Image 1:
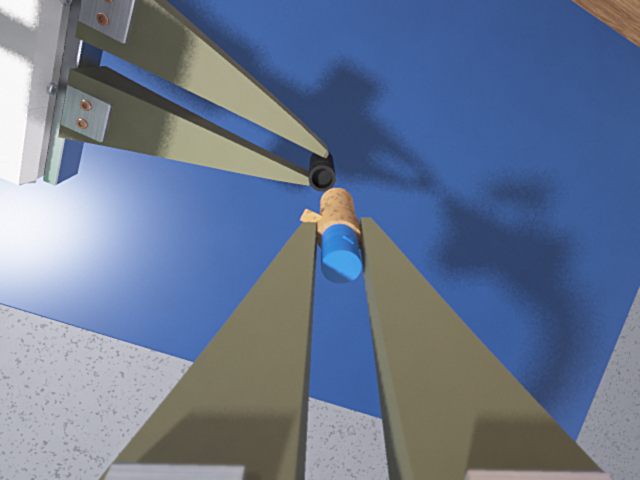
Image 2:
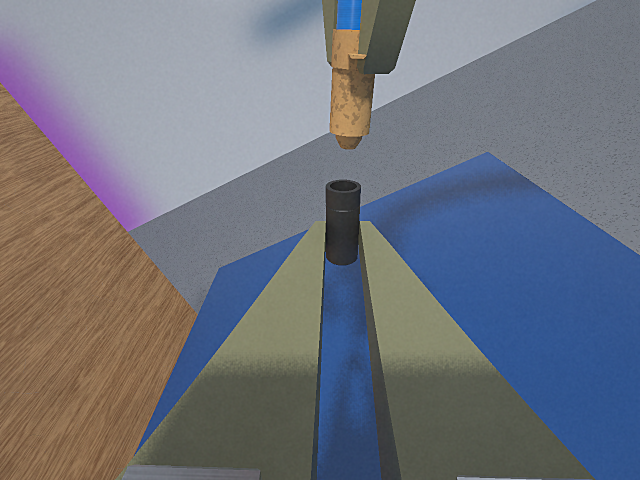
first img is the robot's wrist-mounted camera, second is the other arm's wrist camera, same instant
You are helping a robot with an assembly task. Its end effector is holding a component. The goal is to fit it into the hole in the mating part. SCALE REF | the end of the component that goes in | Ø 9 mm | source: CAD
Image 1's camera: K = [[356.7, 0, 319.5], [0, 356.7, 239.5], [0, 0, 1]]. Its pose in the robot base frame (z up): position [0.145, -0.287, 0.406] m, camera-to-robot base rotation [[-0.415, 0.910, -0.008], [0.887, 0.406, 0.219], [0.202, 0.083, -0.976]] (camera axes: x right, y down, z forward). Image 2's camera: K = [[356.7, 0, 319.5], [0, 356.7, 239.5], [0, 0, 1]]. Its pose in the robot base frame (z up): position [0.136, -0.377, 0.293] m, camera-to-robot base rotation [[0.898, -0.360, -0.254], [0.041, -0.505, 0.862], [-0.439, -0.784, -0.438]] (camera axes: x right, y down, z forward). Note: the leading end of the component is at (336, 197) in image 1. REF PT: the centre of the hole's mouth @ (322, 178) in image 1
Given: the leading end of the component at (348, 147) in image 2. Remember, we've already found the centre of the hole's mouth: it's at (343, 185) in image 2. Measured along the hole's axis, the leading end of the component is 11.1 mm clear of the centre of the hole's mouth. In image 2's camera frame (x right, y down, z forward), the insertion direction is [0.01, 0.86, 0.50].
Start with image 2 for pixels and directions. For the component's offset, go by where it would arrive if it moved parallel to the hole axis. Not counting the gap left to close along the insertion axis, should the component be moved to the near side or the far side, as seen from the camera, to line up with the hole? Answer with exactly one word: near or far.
near
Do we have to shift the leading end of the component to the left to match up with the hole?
yes
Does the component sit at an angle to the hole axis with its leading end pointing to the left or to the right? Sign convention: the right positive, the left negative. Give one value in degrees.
-3
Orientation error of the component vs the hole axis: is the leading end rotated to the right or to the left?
left
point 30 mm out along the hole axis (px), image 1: (323, 204)
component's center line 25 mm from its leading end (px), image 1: (338, 225)
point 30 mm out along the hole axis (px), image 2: (345, 91)
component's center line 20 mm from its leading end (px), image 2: (352, 84)
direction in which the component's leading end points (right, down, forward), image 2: [-0.03, 0.86, 0.50]
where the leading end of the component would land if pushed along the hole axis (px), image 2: (347, 178)
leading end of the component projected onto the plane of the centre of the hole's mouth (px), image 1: (335, 189)
